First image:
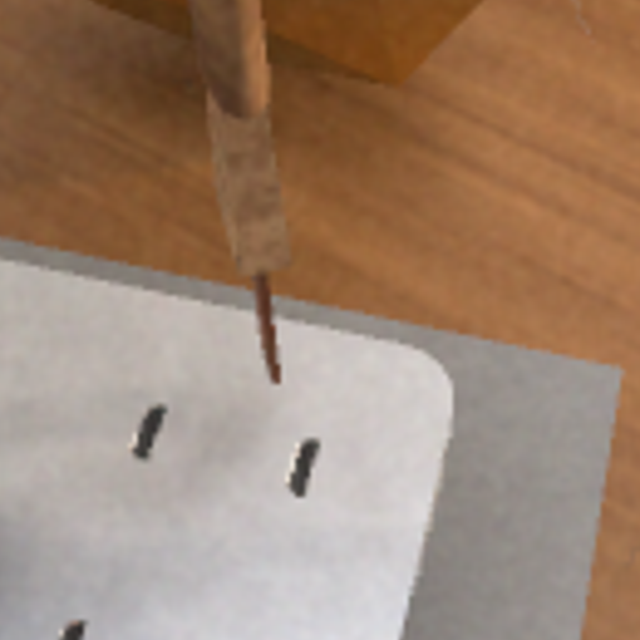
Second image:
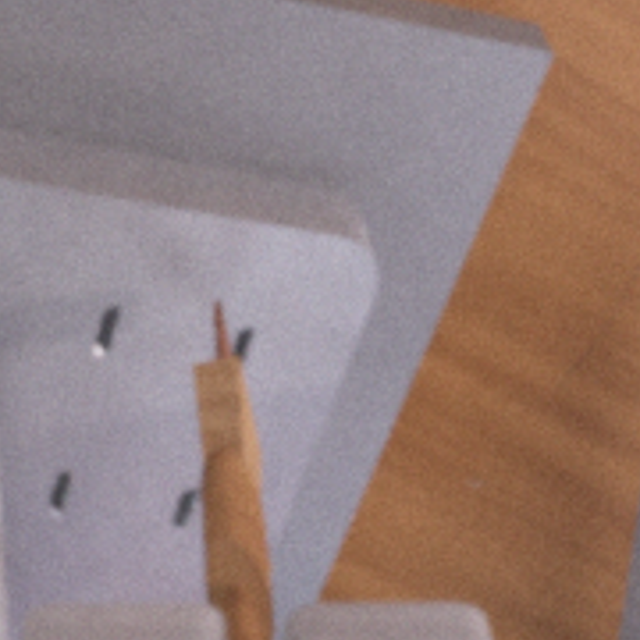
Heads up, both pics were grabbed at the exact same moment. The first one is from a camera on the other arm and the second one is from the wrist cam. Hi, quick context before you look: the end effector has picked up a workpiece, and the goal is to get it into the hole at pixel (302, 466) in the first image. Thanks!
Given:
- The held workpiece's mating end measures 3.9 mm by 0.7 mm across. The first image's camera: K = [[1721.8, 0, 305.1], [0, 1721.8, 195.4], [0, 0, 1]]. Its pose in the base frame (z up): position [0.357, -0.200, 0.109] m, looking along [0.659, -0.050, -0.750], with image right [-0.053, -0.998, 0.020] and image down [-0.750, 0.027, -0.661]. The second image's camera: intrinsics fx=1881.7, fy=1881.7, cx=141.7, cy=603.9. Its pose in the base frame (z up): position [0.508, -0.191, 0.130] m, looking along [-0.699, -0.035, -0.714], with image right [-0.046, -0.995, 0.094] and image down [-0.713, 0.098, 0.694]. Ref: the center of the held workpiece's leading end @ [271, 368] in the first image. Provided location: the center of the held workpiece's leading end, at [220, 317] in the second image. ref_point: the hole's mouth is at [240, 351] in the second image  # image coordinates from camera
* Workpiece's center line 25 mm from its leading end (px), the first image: [233, 75]
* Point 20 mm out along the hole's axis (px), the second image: [277, 520]
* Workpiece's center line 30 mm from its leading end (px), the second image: [236, 552]
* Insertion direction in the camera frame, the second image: [-0.09, -0.69, 0.71]
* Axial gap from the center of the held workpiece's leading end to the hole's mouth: 3.2 mm
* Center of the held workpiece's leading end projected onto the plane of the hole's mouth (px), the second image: [215, 293]
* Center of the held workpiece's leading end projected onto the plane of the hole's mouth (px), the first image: [271, 396]
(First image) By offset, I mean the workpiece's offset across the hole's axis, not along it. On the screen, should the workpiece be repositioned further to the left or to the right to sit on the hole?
It should be repositioned further to the right.
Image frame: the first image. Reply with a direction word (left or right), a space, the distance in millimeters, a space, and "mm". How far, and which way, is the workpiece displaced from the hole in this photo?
left 2.2 mm
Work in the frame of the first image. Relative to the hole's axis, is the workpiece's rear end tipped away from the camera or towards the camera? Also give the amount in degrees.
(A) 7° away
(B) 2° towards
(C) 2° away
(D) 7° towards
A
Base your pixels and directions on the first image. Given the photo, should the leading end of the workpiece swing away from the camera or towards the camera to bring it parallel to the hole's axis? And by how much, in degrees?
Away, 7°
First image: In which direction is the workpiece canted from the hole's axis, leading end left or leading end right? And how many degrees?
Right, 5°
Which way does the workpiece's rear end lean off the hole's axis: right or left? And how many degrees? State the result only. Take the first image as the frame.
Left, 5°
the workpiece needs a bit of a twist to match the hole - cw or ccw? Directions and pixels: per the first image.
cw
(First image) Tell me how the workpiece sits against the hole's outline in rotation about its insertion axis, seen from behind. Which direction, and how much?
Counterclockwise, 27 degrees
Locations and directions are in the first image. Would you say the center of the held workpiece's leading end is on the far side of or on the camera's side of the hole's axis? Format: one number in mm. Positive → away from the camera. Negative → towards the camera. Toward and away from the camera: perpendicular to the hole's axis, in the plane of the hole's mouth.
+5.6
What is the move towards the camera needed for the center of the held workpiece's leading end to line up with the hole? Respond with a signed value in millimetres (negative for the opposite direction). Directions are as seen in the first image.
+5.6
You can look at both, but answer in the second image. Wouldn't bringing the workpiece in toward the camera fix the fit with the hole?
No
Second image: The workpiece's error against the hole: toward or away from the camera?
Toward
